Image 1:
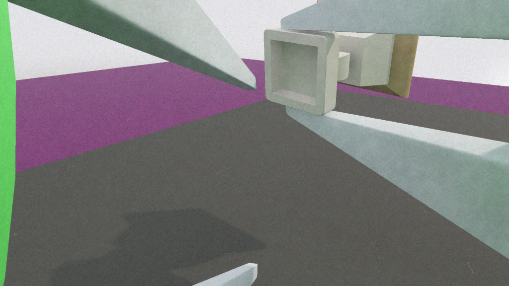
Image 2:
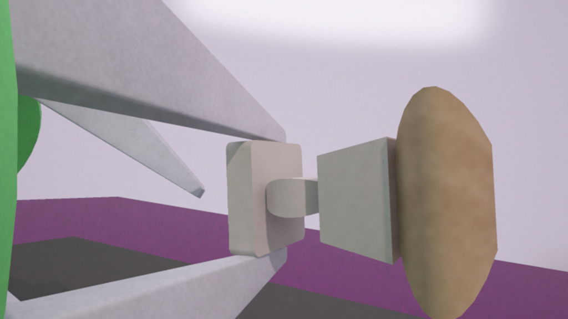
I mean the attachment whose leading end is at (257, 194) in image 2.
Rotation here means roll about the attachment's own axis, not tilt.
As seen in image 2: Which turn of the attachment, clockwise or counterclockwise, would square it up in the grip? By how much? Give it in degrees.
4 degrees clockwise
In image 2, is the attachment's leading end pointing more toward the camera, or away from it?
away
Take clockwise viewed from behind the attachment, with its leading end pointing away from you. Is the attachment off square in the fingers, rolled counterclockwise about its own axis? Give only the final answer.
yes
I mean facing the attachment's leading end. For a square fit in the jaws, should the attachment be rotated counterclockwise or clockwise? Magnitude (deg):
4 degrees counterclockwise
